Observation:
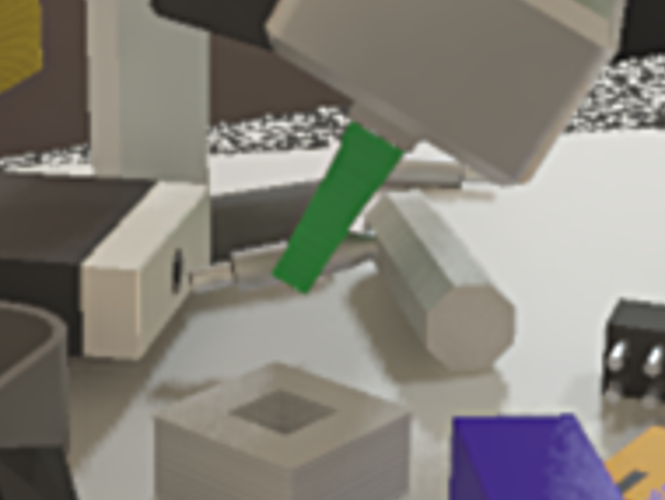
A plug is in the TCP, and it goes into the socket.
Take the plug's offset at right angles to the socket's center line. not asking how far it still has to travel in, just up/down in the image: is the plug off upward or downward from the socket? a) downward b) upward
a

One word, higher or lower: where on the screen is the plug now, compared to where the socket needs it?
lower

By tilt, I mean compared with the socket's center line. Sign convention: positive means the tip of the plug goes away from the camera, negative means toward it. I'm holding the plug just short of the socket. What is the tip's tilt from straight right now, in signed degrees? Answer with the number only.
-11

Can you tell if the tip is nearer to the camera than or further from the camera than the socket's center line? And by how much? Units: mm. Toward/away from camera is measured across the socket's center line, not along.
Can't tell exactly from this view: somewhere between 4.0 mm nearer and 10.0 mm further. A closer look or another angle would help.

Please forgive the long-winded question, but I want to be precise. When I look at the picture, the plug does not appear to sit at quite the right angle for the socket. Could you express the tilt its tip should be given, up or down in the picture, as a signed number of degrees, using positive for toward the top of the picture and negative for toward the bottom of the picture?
+16°

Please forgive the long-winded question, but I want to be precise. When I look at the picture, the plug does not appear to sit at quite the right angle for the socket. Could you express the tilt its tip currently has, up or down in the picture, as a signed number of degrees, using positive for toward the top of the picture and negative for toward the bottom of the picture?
-16°

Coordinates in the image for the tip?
[189, 282]

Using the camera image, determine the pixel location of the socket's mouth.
[177, 272]

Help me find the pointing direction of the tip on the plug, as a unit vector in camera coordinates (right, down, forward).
[-0.98, 0.20, 0.00]

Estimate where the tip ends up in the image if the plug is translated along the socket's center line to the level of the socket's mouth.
[177, 281]
